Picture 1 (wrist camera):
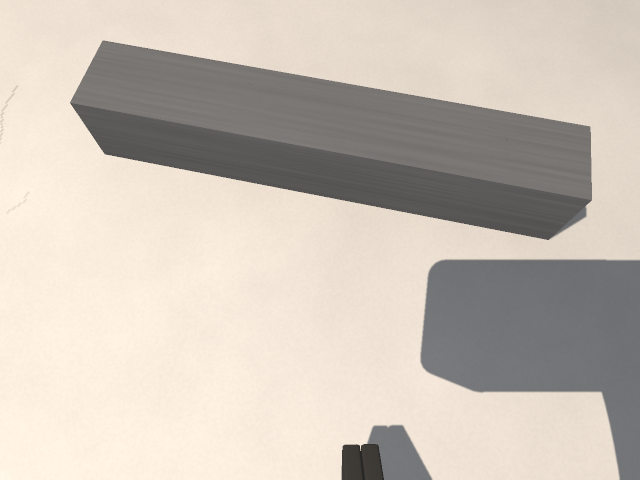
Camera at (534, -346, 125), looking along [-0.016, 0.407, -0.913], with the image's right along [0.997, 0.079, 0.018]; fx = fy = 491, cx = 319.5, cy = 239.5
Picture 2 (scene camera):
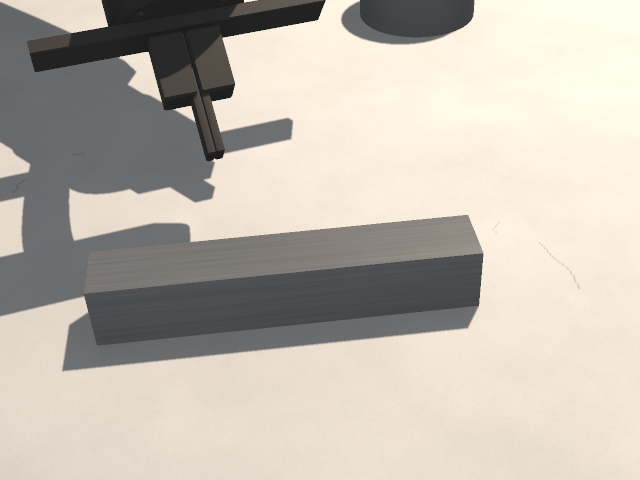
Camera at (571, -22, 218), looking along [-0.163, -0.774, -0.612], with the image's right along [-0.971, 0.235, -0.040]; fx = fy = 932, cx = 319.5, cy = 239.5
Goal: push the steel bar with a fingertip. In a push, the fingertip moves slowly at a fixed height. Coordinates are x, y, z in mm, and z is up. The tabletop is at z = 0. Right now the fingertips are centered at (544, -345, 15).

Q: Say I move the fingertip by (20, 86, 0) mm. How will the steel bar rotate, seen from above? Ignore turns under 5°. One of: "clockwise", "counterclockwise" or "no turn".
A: counterclockwise
